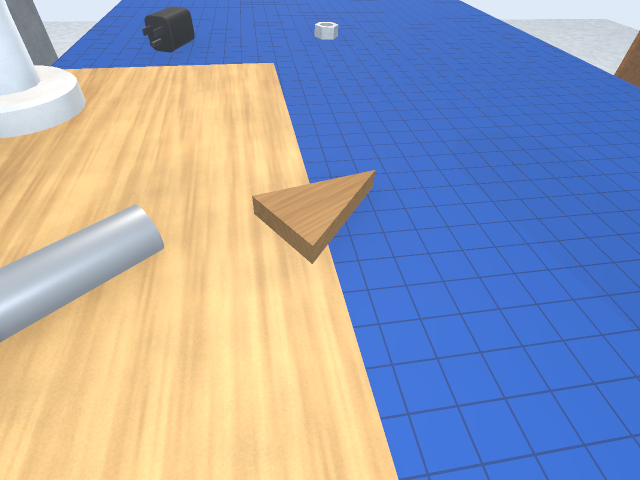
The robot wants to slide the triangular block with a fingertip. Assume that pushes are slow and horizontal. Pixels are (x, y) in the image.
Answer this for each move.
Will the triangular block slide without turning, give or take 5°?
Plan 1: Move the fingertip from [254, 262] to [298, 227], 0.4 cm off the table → Yes.
